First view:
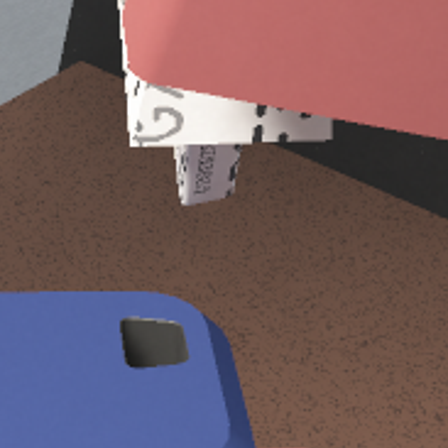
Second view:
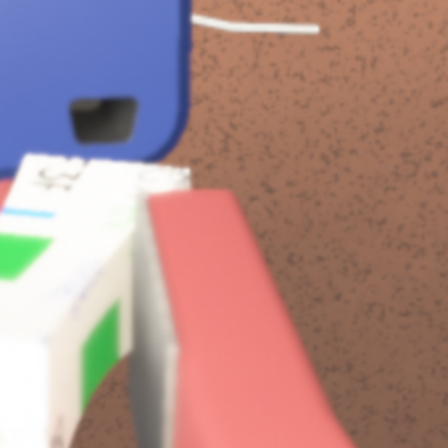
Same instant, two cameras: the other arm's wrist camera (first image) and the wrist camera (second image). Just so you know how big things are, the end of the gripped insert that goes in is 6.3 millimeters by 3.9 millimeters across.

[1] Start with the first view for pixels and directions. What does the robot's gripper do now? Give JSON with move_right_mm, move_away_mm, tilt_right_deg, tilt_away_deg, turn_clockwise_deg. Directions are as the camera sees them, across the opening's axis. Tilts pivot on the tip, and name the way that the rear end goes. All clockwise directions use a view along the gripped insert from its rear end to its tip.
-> {"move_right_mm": -2.9, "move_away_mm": -0.4, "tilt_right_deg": -2, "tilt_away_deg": 29, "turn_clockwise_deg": 0}
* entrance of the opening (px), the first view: (154, 341)
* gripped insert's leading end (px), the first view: (203, 170)
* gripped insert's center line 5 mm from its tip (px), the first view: (209, 129)
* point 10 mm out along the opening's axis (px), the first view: (160, 228)
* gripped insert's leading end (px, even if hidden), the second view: (142, 193)
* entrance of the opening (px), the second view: (103, 121)
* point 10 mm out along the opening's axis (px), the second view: (129, 148)
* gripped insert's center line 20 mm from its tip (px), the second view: (86, 257)
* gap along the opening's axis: 14.8 mm
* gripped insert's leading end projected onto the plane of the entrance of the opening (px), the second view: (103, 149)
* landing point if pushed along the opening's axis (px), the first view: (192, 341)
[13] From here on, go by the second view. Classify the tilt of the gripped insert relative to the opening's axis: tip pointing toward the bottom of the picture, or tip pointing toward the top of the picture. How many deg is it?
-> 1 deg down
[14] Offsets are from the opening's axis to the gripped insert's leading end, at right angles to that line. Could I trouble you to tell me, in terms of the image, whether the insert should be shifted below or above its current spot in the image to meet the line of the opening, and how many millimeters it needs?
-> Above, 2.9 mm
